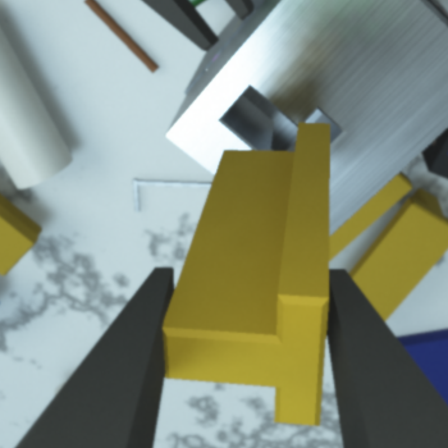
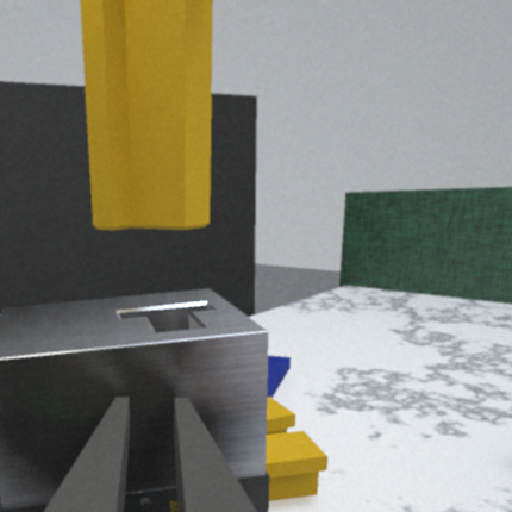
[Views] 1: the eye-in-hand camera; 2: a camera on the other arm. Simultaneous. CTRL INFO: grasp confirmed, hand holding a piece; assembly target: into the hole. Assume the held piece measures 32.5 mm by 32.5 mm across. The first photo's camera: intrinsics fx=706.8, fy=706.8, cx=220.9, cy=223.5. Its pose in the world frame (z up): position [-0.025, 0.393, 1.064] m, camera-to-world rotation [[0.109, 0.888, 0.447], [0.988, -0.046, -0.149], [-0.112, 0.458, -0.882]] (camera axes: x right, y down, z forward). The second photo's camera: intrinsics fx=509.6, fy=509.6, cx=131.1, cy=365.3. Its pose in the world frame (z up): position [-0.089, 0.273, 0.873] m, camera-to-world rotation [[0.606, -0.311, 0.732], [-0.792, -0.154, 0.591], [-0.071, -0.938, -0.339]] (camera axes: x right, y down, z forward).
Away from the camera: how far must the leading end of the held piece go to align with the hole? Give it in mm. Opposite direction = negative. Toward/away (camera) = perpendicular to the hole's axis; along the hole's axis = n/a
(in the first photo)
1.1
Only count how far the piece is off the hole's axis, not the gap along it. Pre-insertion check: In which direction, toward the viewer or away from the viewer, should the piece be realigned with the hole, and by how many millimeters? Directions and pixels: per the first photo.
Away from the viewer, 1.1 mm
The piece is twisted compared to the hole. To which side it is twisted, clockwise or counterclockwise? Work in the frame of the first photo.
Counterclockwise
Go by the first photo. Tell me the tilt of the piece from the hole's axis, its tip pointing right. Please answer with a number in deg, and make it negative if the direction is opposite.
1
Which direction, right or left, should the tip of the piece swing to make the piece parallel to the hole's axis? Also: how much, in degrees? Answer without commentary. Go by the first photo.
left, 1°
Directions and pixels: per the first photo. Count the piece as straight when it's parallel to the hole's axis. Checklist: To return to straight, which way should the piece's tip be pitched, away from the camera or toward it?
The tip should be pitched 2° away from the camera.
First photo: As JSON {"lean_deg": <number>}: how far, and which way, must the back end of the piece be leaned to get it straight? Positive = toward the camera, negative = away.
{"lean_deg": 2}
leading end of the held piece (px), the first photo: [275, 168]
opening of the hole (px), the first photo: [272, 135]
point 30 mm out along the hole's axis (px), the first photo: [268, 168]
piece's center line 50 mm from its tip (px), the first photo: [261, 249]
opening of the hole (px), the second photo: [170, 316]
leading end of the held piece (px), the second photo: [159, 227]
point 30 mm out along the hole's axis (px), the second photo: [166, 233]
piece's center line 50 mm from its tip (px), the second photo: [156, 62]
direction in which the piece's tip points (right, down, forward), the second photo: [0.04, 0.94, 0.34]
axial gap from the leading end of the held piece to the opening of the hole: 32.1 mm
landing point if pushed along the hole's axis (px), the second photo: [164, 316]
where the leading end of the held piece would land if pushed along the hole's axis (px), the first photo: [279, 133]
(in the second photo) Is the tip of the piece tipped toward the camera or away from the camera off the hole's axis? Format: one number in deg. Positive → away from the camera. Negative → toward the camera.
0
